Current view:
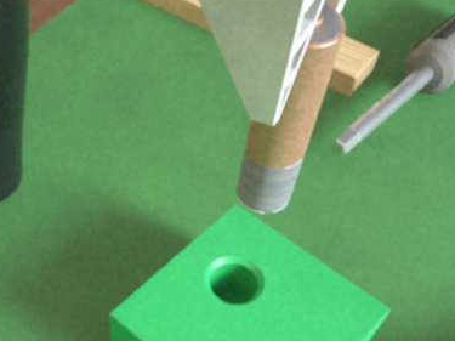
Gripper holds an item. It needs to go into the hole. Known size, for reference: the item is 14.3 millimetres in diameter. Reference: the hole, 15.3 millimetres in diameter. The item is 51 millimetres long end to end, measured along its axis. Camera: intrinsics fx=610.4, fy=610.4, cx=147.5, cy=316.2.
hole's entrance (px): (234, 280)
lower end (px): (262, 192)
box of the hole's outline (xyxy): [209, 260, 259, 300]
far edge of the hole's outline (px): (239, 260)
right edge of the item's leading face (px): (289, 198)
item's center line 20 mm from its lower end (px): (277, 136)
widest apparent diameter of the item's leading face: 54 px
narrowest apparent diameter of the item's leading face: 42 px
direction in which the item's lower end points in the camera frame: [-0.01, 0.48, 0.88]
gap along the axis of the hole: 35 mm
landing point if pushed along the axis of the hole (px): (242, 268)
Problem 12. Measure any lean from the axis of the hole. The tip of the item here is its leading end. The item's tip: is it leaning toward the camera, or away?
away
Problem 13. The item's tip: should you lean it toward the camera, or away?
toward
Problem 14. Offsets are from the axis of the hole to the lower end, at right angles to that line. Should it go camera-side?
Yes.
